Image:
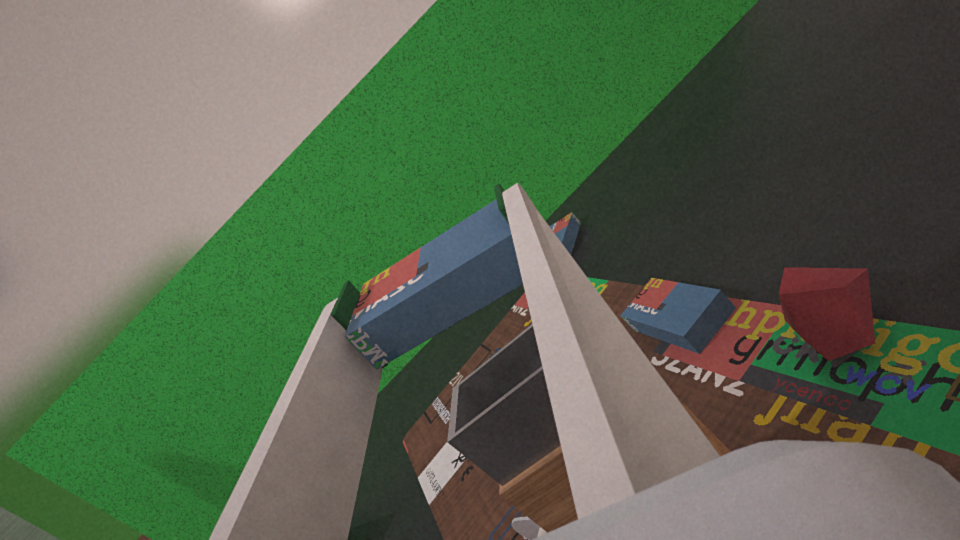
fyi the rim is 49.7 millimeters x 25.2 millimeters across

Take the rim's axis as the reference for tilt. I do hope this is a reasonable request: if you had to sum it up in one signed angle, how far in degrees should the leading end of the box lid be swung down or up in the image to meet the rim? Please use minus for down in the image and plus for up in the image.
+8°
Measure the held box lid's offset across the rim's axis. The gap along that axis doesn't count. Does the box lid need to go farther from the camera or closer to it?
Closer to the camera, by 12 mm.
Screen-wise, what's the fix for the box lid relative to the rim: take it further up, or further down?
Take it further down on the screen.
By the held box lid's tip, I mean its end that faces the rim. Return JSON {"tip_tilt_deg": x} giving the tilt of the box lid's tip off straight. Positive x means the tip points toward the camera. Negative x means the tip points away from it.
{"tip_tilt_deg": -9}
